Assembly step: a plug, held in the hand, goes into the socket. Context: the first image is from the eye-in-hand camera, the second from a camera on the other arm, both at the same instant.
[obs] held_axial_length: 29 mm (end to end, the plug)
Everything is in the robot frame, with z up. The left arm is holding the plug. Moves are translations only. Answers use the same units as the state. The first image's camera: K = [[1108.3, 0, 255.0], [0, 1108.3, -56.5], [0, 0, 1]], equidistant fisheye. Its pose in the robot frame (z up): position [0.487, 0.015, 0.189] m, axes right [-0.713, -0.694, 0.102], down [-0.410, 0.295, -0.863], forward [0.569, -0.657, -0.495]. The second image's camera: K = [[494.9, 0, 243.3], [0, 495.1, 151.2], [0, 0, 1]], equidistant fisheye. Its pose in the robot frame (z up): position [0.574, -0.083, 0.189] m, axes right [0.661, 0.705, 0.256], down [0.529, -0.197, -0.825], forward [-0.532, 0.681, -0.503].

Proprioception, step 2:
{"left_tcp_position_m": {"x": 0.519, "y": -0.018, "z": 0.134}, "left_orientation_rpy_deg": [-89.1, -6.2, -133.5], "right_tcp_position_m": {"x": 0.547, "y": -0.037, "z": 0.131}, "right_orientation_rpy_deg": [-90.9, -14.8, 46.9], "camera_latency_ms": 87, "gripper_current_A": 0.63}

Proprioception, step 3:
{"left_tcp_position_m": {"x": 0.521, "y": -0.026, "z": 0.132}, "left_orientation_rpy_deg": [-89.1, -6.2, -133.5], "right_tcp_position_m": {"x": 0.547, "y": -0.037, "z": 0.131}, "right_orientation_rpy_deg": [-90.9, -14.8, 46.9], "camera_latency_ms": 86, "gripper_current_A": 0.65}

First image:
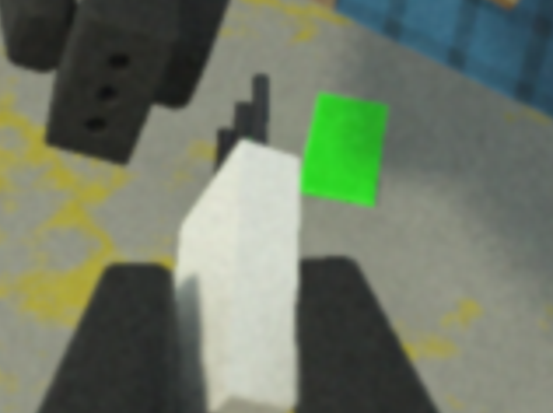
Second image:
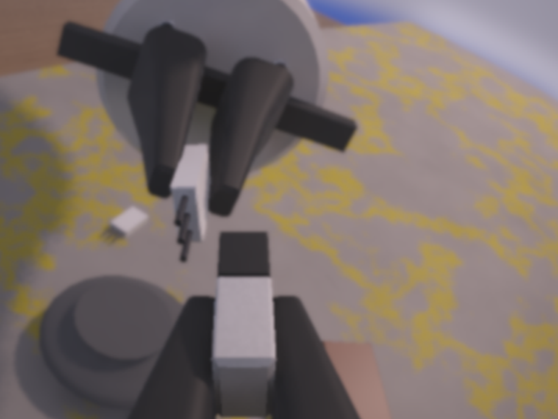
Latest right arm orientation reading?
[-90.9, -14.8, 46.9]

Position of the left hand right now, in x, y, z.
{"x": 0.521, "y": -0.026, "z": 0.132}

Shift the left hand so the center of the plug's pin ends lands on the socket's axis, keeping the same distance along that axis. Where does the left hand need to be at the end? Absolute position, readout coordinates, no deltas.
{"x": 0.528, "y": -0.018, "z": 0.131}
